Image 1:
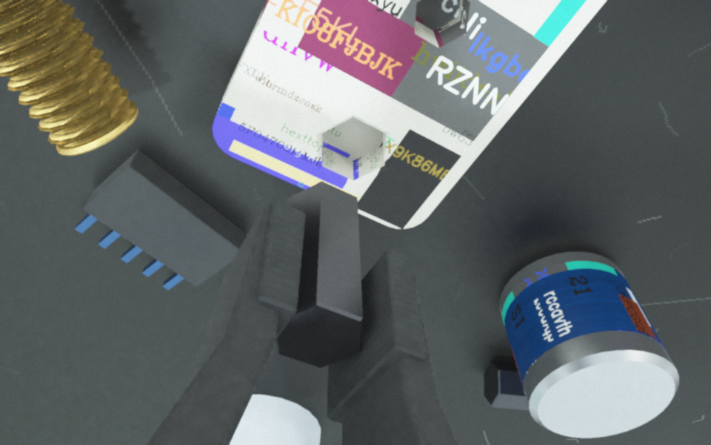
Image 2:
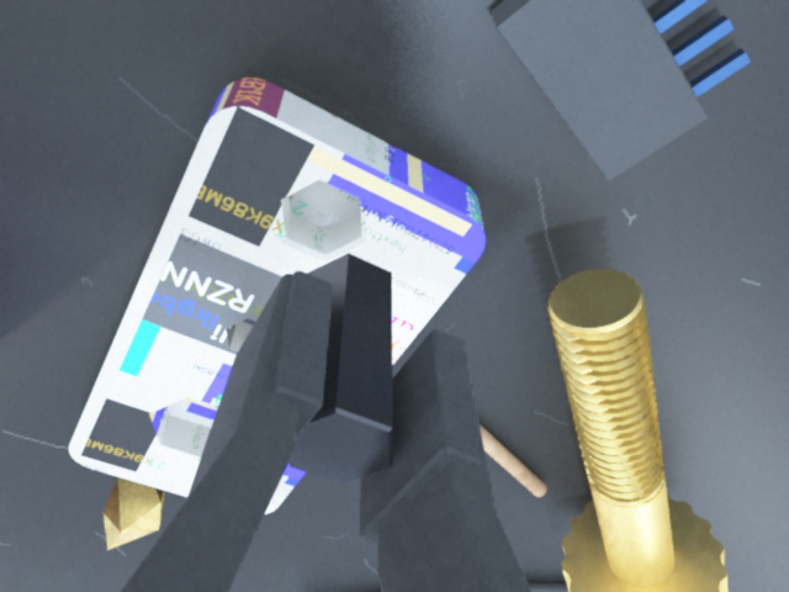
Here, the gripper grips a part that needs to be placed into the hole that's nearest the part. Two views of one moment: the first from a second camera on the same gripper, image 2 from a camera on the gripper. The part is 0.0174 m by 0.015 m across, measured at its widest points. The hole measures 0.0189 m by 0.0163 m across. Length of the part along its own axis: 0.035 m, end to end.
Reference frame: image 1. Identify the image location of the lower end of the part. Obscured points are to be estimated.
x=323, y=212
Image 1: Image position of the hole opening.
x=353, y=152
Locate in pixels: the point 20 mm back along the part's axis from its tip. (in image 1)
x=321, y=275
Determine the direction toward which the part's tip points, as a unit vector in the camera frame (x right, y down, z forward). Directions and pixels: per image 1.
[-0.02, -0.62, 0.79]
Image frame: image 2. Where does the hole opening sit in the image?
x=322, y=221
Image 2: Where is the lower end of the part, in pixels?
x=350, y=289
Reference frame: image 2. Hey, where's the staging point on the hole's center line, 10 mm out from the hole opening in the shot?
x=318, y=249
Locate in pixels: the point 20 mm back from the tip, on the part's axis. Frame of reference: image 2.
x=345, y=370
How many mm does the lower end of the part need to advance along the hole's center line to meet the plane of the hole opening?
23.7 mm
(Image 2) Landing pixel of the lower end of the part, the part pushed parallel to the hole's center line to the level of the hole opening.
x=355, y=217
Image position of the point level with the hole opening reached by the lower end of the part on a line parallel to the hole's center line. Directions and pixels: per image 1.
x=325, y=155
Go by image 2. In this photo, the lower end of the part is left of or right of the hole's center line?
Right
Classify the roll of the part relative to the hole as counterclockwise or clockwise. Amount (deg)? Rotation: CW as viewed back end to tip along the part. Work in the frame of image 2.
0°
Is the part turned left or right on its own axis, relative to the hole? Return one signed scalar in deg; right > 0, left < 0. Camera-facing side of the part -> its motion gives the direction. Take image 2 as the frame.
0
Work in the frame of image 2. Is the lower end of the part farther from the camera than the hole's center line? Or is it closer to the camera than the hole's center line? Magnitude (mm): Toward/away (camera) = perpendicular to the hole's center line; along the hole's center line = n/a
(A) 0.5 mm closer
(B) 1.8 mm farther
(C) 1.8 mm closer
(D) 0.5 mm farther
C
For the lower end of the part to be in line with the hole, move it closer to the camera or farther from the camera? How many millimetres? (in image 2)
1.8 mm farther
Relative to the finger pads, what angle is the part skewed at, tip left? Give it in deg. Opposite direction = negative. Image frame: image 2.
0
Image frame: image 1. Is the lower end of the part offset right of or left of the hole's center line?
Left
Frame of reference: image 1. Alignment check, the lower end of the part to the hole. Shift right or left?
Right
